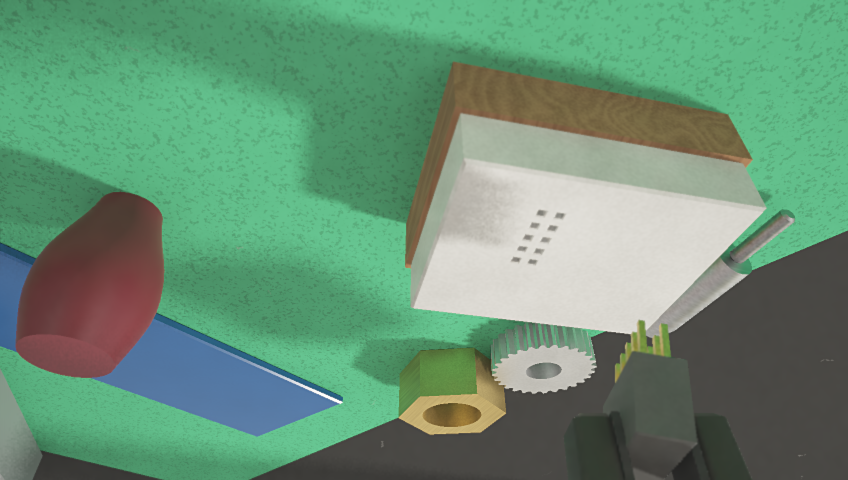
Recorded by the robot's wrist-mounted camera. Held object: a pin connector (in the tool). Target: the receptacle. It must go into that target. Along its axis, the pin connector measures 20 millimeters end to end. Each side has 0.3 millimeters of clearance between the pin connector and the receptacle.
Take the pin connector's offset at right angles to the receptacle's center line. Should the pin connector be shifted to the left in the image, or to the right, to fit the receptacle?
It should be shifted to the left.
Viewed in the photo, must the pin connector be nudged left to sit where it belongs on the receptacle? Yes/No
Yes
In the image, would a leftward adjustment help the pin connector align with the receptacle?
Yes
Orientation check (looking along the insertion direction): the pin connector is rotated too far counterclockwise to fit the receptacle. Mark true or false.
True
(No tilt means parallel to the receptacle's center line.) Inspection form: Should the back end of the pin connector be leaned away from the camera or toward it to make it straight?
The back end should be leaned 5° away from the camera.
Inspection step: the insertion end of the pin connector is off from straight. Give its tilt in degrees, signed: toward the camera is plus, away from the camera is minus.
-5°
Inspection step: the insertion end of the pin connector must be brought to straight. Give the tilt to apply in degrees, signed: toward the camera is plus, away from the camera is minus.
5°
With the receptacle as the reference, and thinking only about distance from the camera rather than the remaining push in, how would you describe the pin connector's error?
Further from the camera than the target
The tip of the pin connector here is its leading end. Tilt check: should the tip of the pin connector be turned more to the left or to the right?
left
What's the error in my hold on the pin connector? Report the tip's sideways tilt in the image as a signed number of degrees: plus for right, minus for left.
10°
